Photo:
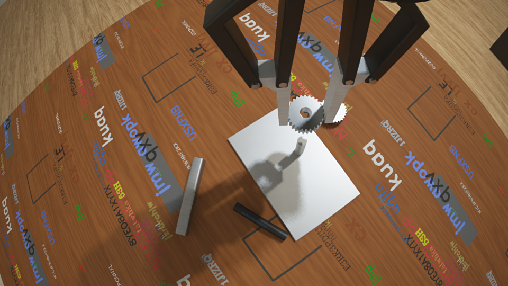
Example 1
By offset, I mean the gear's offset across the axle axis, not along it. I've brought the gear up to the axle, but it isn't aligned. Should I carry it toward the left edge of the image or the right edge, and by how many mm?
The right edge, 3.0 mm
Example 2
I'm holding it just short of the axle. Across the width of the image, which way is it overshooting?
To the left.
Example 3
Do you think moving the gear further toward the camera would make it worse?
No
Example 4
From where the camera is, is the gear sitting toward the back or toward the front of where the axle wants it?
back
